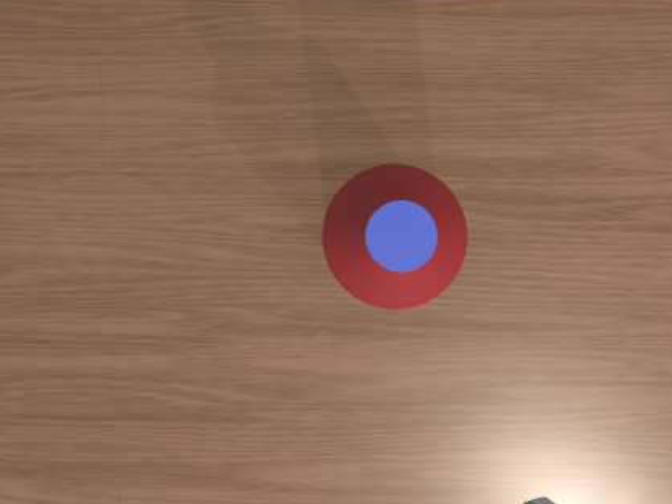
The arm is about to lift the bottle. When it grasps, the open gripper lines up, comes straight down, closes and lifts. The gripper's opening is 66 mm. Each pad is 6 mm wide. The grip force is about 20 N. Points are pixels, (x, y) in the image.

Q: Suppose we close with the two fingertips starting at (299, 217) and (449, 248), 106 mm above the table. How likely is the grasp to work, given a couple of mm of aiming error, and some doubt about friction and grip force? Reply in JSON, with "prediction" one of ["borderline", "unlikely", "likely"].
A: {"prediction": "likely"}
